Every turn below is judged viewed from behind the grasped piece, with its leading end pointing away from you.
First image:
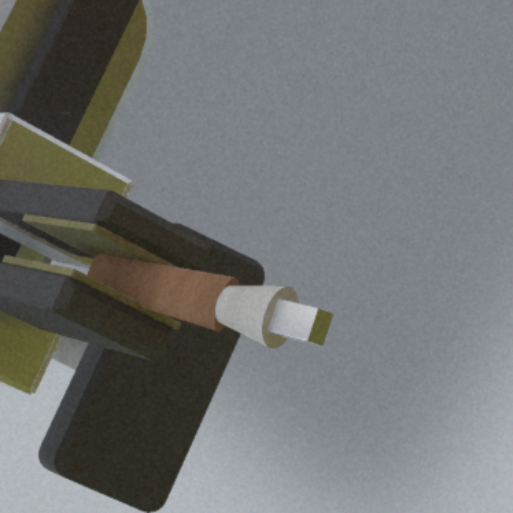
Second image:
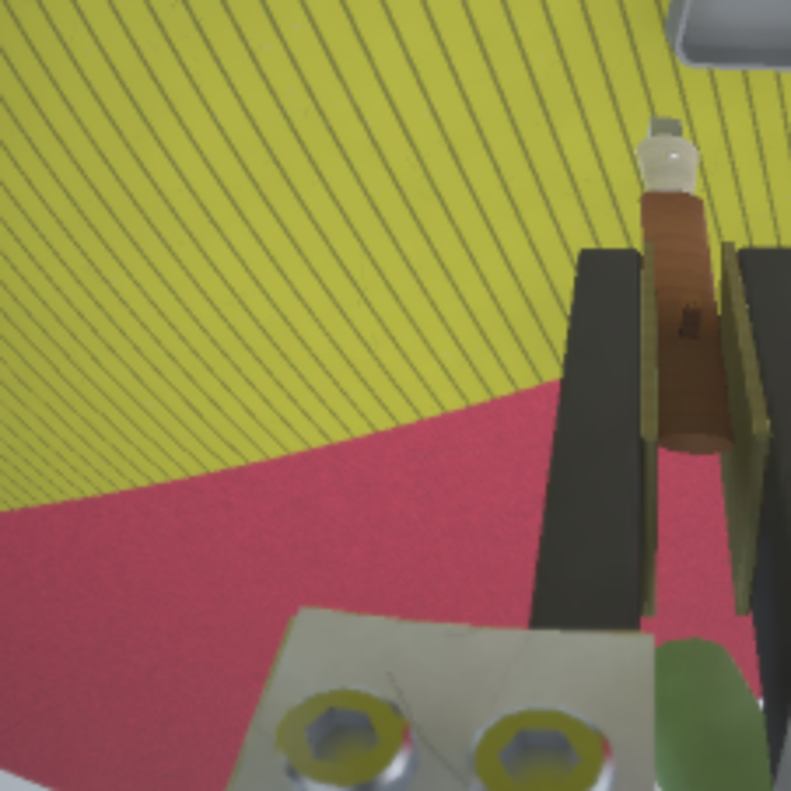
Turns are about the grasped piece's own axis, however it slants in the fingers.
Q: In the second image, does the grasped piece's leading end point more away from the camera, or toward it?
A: Away
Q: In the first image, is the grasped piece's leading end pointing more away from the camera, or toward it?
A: Toward
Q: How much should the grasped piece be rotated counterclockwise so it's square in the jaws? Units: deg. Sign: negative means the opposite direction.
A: +7
